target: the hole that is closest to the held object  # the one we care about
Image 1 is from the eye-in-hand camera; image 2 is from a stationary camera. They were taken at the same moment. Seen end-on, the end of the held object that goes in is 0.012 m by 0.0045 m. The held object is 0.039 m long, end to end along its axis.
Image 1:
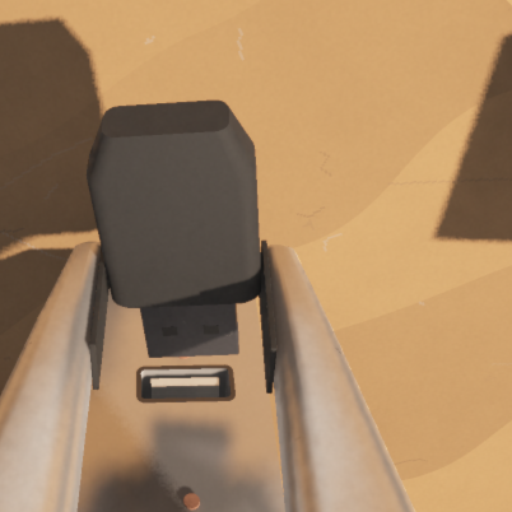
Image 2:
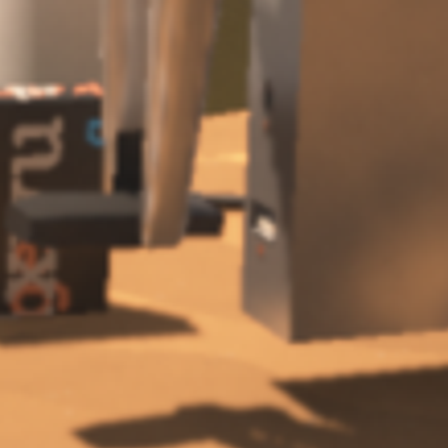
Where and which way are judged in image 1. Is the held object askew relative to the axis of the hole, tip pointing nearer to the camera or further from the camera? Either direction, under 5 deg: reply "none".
none
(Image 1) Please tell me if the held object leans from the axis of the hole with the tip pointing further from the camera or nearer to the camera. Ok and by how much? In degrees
4 deg further
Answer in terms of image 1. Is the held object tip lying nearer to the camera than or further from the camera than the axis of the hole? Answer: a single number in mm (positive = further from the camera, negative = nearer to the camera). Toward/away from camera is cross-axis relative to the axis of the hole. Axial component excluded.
-0.9
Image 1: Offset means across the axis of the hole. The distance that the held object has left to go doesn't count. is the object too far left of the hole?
no
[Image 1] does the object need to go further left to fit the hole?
yes
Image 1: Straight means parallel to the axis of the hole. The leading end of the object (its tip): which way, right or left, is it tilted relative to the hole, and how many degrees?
Right, 5°
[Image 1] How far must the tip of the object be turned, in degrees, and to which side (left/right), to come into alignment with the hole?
5 degrees, left
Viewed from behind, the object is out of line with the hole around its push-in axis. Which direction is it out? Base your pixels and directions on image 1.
Clockwise
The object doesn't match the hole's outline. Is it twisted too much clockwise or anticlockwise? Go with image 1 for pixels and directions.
clockwise
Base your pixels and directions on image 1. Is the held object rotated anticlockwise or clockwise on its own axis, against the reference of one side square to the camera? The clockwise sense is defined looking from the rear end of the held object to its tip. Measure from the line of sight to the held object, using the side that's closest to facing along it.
clockwise
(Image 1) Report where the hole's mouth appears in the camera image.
[185, 383]
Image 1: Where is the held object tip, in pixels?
[193, 343]
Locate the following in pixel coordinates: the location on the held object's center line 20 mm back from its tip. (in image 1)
[180, 240]
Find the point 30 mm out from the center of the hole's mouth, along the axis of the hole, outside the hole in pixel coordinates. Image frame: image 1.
[187, 224]
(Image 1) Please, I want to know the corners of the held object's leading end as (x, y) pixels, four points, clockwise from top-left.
[149, 331], [238, 327], [239, 355], [148, 359]
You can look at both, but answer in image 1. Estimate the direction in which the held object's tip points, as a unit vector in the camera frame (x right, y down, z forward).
[0.10, 0.76, 0.65]
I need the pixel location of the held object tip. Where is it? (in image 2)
[213, 218]
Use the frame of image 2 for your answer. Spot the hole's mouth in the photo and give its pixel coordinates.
[262, 221]
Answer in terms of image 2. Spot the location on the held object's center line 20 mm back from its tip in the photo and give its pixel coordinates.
[114, 220]
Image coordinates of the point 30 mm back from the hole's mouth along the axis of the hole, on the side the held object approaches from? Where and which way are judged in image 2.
[109, 232]
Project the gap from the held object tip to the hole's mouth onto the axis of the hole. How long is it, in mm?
9.6 mm
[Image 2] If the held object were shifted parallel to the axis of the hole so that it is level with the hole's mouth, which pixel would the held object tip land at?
[261, 215]
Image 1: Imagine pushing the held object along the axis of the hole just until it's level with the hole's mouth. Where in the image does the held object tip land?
[192, 389]
